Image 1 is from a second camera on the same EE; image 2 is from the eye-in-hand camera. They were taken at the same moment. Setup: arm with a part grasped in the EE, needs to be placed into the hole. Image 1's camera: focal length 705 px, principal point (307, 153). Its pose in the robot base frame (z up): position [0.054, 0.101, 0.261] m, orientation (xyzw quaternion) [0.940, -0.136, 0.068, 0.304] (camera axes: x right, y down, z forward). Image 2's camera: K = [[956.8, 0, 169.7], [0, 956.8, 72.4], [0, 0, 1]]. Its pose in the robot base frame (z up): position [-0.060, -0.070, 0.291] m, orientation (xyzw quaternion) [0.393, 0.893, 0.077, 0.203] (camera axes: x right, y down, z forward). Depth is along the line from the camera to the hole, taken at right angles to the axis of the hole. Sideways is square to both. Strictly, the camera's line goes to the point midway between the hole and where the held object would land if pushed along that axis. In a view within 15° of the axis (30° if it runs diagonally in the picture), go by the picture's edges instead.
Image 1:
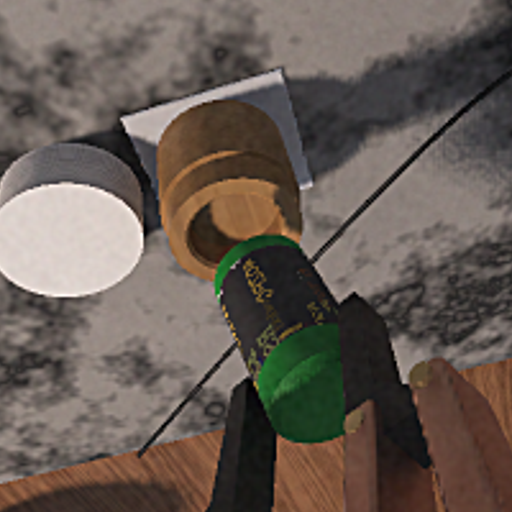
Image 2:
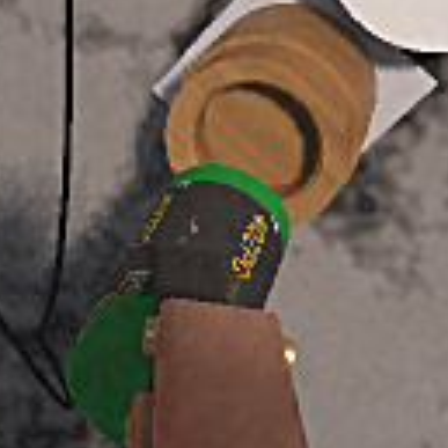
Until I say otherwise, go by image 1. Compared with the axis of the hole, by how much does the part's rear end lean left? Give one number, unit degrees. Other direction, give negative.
-10
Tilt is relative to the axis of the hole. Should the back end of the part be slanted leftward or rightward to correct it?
It should be slanted leftward.
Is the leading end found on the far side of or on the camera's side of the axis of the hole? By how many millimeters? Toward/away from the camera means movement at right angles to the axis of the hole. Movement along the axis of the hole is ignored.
Camera's side, 4.4 mm
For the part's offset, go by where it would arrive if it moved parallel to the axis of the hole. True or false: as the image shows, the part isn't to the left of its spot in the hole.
True
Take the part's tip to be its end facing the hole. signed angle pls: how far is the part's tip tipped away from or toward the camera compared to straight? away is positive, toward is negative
+6°
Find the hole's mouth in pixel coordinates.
(237, 233)
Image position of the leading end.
(259, 271)
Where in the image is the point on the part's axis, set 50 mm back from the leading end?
(323, 390)
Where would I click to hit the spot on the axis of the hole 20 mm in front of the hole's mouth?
(246, 276)
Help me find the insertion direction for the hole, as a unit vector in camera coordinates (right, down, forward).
[-0.21, -0.55, 0.81]
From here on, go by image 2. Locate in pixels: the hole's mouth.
(253, 146)
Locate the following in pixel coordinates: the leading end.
(228, 213)
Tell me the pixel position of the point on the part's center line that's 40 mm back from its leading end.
(164, 344)
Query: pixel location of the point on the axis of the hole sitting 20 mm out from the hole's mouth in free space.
(232, 180)
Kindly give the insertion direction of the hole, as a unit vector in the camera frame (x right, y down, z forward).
[0.30, -0.30, 0.91]
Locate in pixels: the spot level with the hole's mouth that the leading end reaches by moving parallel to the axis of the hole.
(253, 170)
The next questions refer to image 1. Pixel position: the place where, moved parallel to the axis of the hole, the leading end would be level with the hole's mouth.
(247, 220)
